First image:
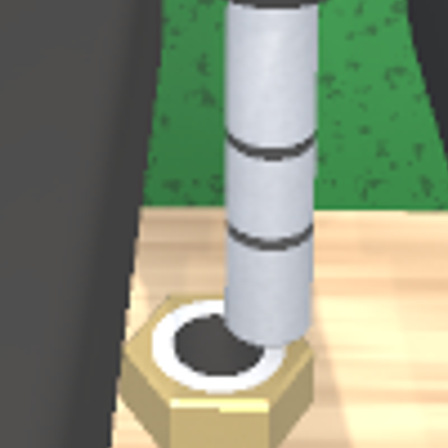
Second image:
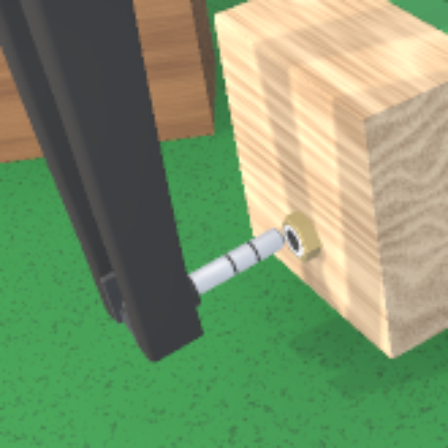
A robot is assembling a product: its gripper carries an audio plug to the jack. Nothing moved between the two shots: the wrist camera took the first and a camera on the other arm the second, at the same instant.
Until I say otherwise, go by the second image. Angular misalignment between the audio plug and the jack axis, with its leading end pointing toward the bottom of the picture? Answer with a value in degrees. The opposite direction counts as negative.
-3.0

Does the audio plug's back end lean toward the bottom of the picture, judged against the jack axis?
yes

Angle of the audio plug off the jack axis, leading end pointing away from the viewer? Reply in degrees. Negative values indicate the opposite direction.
-1.2

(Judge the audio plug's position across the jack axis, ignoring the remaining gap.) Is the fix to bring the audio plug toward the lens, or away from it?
Toward the lens, 2 mm.

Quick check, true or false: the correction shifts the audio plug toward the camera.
True
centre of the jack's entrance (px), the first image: [218, 345]
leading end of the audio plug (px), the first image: [268, 328]
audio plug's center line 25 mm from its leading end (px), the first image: [272, 30]
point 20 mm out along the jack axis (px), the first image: [225, 120]
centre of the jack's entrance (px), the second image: [293, 240]
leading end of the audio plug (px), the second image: [280, 236]
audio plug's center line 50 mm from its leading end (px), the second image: [127, 322]
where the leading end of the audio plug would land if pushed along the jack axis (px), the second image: [286, 233]
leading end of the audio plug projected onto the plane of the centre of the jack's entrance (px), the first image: [267, 350]

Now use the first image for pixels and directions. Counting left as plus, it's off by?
-4 mm

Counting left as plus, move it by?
4 mm
